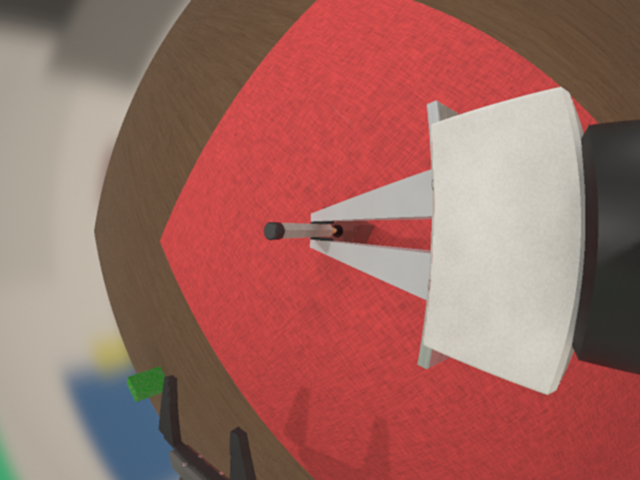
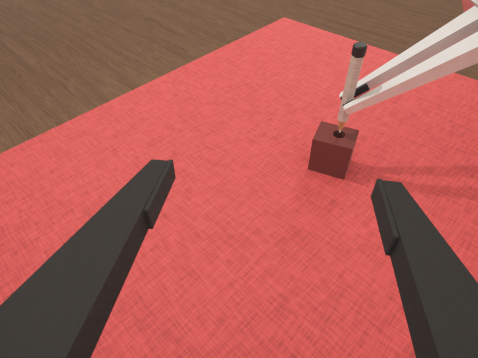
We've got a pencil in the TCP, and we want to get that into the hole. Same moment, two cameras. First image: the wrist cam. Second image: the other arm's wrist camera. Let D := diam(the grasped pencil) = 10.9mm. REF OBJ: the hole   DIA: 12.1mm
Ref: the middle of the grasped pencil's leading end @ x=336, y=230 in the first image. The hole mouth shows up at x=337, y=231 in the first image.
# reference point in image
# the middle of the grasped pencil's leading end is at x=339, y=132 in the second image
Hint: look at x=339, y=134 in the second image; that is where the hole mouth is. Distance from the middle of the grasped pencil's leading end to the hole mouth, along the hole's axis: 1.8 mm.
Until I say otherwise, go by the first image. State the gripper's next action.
It's lined up and straight, so guide it straight in.
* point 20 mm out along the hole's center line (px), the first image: x=326, y=230
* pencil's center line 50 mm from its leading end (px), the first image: x=305, y=230
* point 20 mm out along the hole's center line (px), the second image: x=342, y=117
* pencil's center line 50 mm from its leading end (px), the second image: x=350, y=88
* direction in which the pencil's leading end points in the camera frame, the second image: [0.04, 0.67, 0.74]
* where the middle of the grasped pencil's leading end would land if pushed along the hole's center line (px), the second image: x=339, y=133
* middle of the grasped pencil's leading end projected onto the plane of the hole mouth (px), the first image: x=337, y=230
